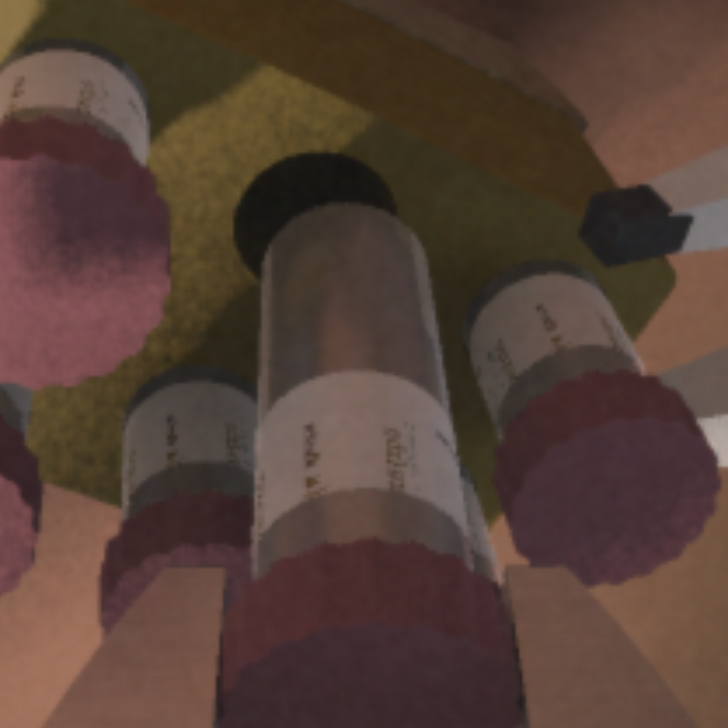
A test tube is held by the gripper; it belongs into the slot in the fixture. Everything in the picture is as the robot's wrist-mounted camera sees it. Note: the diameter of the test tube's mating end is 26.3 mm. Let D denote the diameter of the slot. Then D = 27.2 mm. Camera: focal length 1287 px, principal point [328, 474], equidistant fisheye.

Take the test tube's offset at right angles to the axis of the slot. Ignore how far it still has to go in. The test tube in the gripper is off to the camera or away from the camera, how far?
Away from the camera, 4.6 mm.
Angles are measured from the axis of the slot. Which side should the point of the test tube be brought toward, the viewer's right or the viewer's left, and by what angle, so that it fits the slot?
The viewer's left, 5.6°
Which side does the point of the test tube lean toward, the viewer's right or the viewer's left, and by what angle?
The viewer's right, 5.6°
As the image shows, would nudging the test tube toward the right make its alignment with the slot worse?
Yes
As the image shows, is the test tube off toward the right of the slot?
Yes
